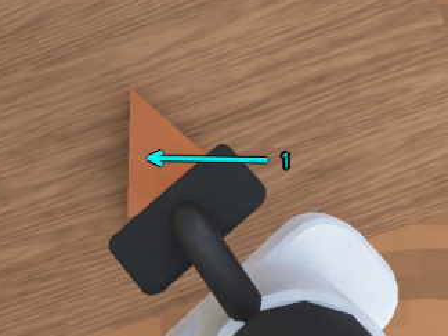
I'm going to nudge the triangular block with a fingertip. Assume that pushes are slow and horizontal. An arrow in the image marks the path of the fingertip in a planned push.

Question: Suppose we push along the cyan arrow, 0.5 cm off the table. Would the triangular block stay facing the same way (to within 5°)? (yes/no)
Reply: no
